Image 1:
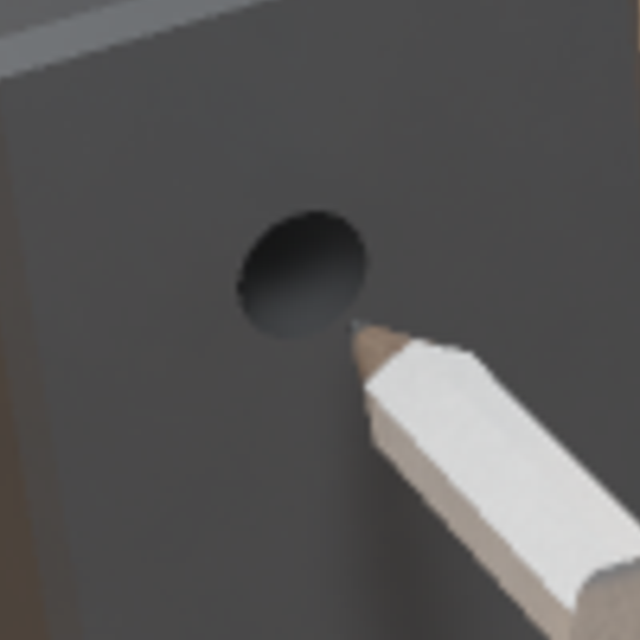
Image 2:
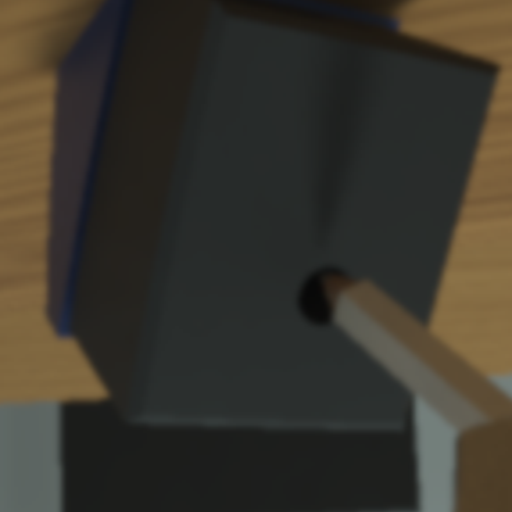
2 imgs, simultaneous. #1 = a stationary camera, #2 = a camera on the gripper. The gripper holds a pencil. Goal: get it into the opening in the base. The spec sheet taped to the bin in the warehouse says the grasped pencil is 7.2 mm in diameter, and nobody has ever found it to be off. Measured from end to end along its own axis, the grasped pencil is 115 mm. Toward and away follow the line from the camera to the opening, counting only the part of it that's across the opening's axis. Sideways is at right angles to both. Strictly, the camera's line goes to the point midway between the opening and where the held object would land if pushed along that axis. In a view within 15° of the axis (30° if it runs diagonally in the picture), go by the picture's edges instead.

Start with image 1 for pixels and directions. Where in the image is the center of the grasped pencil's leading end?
[355, 326]
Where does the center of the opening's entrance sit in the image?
[302, 275]
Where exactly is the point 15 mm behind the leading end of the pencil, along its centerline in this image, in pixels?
[457, 436]
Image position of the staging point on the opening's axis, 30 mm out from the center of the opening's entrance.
[547, 523]
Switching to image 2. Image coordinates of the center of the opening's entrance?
[326, 296]
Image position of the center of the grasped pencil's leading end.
[323, 275]
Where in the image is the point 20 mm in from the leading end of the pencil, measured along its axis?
[400, 342]
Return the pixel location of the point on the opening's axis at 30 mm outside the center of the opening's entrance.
[439, 388]
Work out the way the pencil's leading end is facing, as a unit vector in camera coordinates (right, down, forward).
[-0.58, -0.43, 0.69]
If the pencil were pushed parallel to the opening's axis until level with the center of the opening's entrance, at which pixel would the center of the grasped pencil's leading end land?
[317, 271]
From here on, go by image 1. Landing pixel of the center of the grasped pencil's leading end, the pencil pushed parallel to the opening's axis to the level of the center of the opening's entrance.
[342, 313]
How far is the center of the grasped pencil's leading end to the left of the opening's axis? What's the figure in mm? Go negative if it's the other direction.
-0.1
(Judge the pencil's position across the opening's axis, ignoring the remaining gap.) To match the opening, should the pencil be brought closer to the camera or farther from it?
Closer
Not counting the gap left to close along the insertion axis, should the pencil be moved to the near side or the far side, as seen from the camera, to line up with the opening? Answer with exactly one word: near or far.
near
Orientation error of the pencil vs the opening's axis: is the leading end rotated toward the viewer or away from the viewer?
Away
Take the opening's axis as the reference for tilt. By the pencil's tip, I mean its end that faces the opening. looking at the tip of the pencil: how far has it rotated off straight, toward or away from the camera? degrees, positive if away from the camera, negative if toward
+4°
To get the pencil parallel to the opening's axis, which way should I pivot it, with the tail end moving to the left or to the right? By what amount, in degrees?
Right, 1°
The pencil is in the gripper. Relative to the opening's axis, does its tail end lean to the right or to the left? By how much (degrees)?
Left, 1°
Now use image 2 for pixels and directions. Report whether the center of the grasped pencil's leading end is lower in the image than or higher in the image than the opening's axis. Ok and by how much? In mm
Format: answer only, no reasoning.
Higher, 1.8 mm
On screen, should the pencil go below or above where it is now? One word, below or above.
below
